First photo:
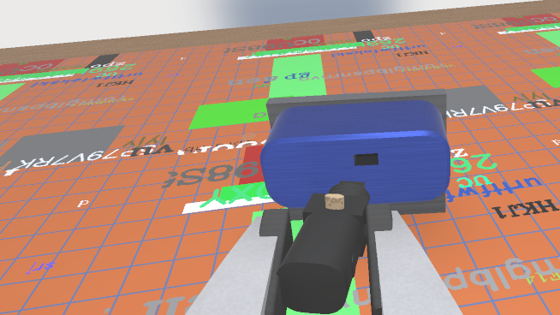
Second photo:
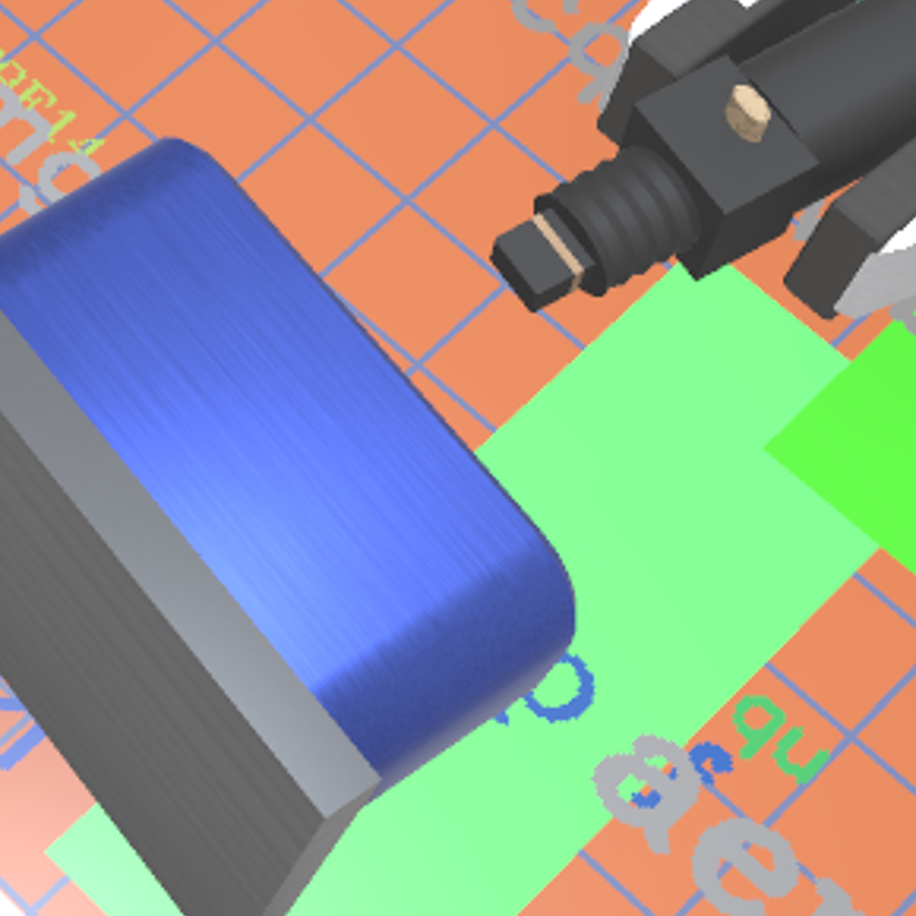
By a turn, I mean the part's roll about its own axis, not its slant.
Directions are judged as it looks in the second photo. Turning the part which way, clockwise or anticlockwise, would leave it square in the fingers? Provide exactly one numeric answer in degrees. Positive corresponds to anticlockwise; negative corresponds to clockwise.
-0.9
